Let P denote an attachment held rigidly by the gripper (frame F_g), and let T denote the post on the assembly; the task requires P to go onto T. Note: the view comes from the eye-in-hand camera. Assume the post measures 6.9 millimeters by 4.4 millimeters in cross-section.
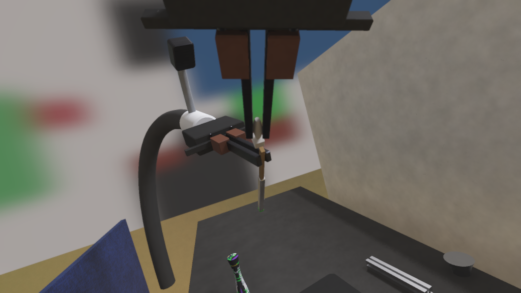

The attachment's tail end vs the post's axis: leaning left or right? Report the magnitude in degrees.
Left, 0.3°
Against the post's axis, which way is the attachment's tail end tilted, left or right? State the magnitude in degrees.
Left, 0.3°
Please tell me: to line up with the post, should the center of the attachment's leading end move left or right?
Right
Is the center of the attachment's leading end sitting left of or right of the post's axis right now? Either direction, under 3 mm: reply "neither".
Left
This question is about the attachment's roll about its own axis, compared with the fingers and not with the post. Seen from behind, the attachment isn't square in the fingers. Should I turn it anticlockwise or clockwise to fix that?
clockwise
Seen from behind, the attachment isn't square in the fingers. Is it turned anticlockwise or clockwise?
anticlockwise
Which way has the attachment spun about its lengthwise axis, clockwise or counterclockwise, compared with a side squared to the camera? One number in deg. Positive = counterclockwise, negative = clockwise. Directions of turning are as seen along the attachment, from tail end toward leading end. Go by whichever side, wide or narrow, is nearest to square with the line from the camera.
+19.1
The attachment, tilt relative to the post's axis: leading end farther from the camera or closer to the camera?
Farther
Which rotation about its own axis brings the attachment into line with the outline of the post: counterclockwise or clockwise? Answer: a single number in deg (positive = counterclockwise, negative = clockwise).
+1.1
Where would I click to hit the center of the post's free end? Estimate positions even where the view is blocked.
[262, 149]
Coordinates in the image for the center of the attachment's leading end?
[257, 142]
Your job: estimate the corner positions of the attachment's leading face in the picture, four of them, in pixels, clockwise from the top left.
[251, 138], [260, 135], [264, 145], [255, 148]
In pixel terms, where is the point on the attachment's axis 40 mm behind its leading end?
[257, 120]
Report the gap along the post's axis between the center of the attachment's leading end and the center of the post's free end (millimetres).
15 mm
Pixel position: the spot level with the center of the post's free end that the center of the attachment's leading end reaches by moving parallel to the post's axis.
[257, 151]
